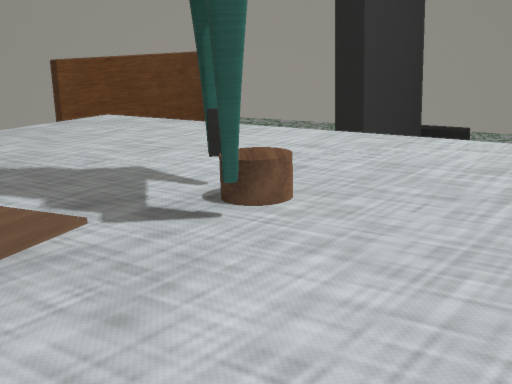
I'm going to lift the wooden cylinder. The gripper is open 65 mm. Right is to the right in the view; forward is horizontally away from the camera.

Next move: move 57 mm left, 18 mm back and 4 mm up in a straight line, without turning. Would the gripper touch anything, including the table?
No.
